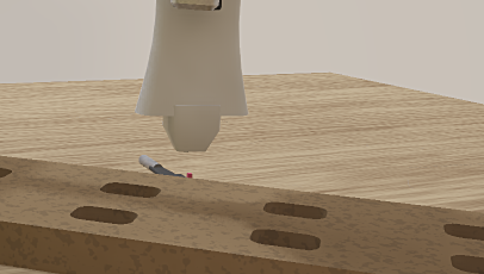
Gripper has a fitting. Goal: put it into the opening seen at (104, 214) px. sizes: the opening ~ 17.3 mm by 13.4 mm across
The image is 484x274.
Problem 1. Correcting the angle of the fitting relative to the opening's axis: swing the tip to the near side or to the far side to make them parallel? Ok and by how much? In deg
1.4° to the near side
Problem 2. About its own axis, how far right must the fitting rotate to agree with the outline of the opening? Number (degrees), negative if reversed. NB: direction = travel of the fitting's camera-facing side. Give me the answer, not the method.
-26.8
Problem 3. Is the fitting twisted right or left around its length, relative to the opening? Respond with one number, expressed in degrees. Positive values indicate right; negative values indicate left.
26.8
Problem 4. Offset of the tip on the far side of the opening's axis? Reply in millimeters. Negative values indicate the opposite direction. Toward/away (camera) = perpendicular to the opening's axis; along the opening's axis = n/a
18.5
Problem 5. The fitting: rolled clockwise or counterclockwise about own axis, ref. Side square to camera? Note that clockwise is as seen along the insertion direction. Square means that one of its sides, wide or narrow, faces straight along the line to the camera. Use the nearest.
Counterclockwise
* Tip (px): [189, 149]
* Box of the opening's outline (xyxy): [69, 206, 138, 224]
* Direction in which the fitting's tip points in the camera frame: [-0.03, 0.98, 0.18]
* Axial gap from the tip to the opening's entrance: 15.4 mm
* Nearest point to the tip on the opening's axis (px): [106, 159]
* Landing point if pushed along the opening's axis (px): [186, 201]
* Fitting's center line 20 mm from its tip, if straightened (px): [194, 79]
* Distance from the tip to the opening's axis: 29.1 mm
